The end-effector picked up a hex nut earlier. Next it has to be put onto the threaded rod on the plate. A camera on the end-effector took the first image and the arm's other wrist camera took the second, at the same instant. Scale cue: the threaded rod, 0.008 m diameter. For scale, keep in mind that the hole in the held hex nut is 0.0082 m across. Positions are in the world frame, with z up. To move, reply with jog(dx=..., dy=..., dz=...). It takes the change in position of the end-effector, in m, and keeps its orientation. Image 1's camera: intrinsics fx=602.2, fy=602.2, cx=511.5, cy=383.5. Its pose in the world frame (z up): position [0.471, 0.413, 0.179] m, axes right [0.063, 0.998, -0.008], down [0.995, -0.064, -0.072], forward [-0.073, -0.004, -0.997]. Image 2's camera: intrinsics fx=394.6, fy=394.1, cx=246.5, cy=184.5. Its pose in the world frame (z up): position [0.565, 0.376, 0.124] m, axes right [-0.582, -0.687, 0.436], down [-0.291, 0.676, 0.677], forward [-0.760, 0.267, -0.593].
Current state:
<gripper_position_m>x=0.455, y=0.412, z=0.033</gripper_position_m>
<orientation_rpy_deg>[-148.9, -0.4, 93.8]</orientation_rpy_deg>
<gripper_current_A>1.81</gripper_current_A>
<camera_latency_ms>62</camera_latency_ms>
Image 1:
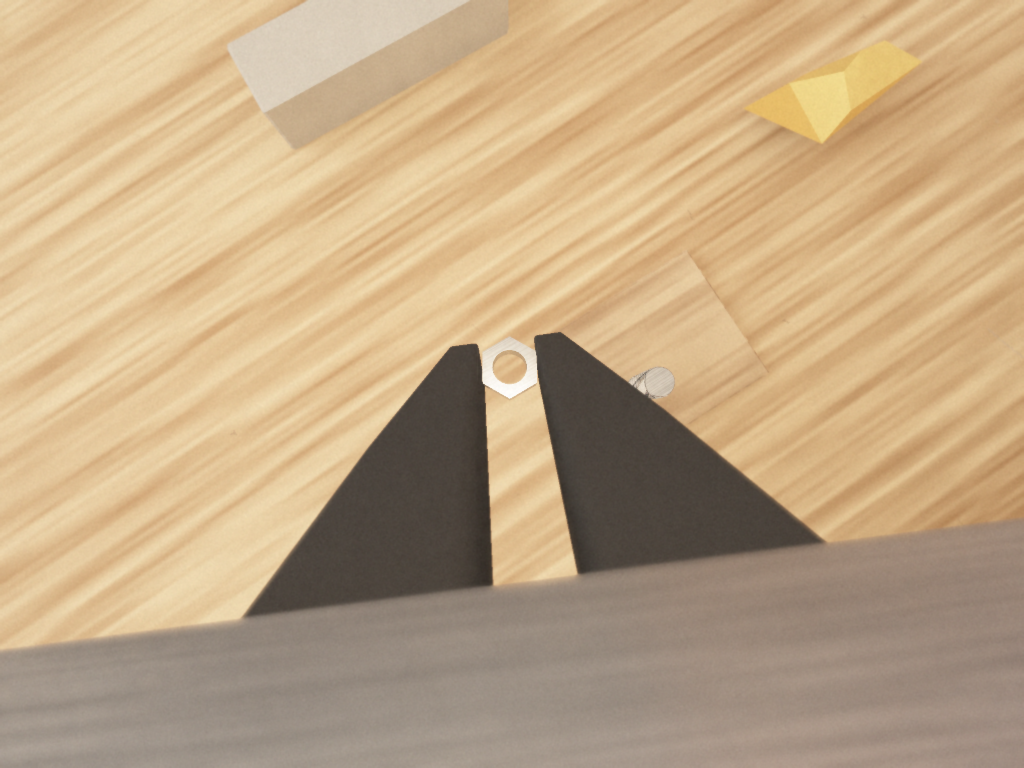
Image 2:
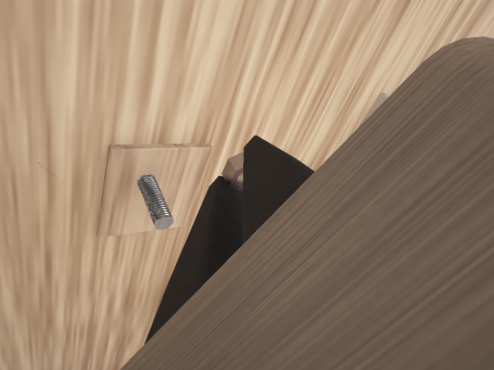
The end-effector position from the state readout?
x=0.455, y=0.412, z=0.033
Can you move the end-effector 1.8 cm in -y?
jog(dx=0.000, dy=-0.018, dz=0.000)
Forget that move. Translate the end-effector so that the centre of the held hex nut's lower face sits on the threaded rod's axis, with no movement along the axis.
jog(dx=0.005, dy=0.037, dz=0.000)
